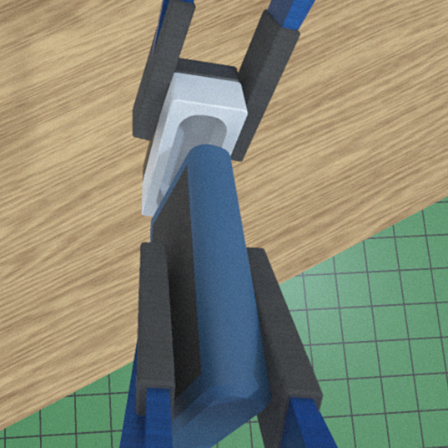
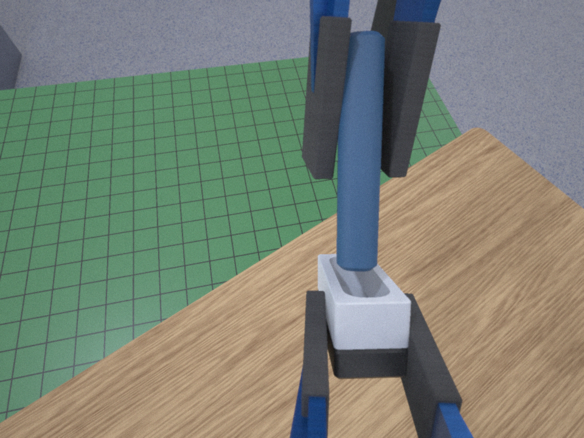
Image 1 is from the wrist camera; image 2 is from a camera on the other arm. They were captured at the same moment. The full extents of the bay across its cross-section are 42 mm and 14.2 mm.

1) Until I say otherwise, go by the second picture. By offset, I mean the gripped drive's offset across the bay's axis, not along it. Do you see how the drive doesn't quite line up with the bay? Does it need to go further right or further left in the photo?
It needs to go further right.
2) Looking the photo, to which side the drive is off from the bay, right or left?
Left
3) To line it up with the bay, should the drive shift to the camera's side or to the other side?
the camera's side
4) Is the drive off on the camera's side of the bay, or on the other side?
the other side
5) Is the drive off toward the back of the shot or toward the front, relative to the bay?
Toward the back
